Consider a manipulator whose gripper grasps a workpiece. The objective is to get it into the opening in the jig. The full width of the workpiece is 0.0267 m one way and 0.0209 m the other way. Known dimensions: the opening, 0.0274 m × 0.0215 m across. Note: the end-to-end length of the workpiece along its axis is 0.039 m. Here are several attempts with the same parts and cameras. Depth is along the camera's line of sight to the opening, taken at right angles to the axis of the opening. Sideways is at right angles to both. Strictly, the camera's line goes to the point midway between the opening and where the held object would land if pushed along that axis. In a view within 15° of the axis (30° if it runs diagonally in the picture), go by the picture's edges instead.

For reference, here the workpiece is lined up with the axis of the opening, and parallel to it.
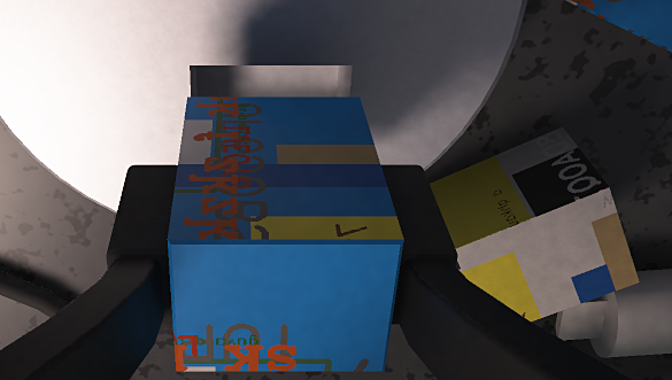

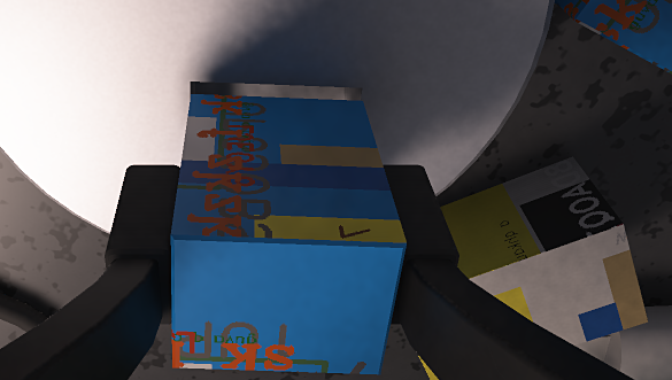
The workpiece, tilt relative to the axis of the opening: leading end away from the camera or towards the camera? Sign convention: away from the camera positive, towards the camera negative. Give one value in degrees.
0

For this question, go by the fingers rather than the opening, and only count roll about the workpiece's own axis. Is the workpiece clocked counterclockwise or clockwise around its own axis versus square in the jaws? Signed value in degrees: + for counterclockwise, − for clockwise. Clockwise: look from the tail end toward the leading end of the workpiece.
-2

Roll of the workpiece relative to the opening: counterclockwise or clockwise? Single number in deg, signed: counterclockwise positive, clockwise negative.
0

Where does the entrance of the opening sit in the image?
(272, 144)

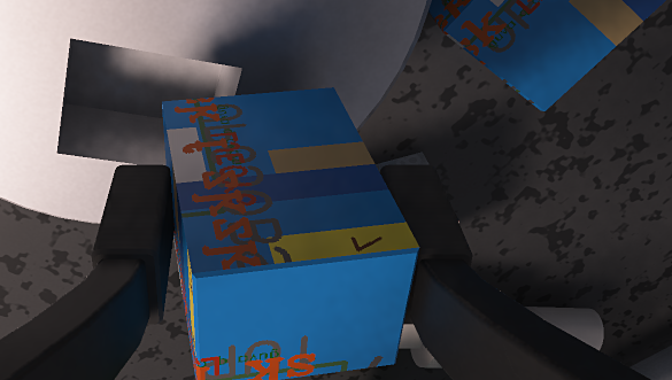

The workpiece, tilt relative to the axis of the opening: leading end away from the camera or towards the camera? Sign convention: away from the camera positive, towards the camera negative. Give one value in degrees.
-1

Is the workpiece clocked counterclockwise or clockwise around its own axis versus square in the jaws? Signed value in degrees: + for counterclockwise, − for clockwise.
0

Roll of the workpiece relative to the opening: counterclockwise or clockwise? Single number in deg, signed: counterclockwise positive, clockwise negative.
+14

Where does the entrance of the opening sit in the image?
(147, 111)

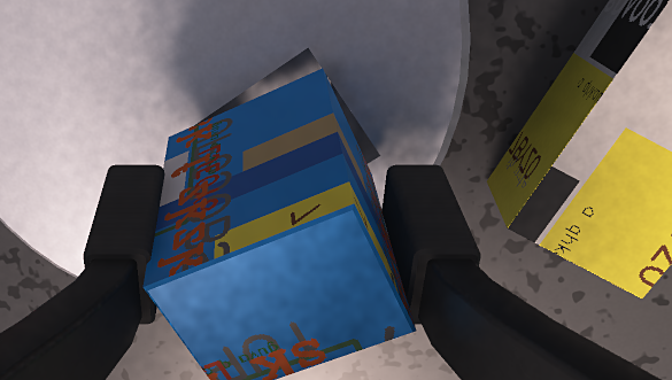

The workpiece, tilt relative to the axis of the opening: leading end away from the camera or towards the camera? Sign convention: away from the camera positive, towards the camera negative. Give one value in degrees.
-8

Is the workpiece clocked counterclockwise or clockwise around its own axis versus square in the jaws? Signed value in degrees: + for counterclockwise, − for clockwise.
+26

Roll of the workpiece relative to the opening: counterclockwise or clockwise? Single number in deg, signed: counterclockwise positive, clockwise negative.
-10

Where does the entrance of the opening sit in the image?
(276, 146)

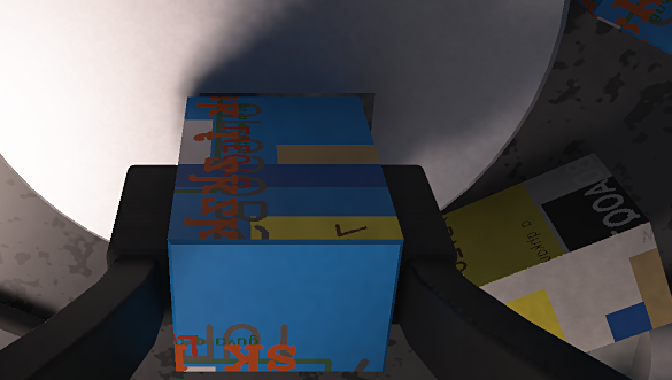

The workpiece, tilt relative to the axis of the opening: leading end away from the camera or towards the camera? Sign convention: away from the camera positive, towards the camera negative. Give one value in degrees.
0

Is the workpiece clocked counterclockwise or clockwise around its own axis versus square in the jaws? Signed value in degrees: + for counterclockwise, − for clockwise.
0

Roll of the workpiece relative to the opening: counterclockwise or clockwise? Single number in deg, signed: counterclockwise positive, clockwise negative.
0

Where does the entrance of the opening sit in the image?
(284, 153)

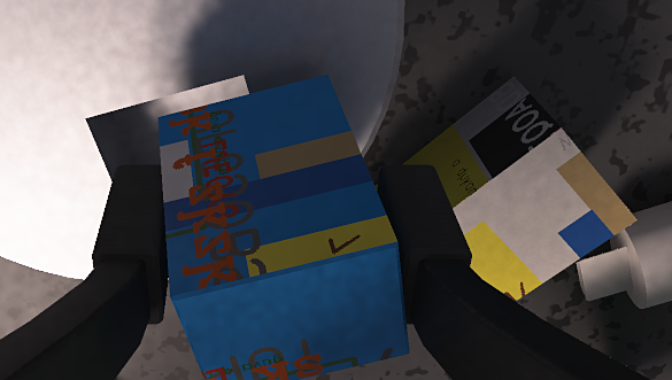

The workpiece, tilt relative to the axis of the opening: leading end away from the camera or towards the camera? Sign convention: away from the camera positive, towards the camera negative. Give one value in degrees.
-9

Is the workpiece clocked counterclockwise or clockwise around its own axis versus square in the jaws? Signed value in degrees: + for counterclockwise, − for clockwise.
+12

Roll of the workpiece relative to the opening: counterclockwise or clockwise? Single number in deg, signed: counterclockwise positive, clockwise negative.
-3

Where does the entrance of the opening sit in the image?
(183, 153)

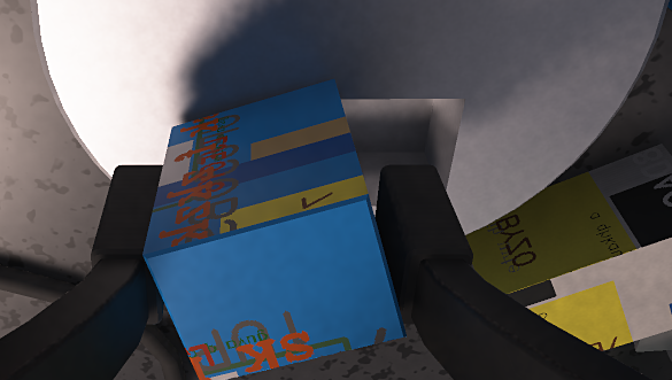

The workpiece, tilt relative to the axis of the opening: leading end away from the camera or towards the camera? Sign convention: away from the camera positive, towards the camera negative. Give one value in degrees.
+9

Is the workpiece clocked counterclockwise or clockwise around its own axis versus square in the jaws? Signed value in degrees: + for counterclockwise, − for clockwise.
+18

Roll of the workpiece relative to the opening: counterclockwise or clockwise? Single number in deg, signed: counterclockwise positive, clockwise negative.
+18

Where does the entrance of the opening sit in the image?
(371, 155)
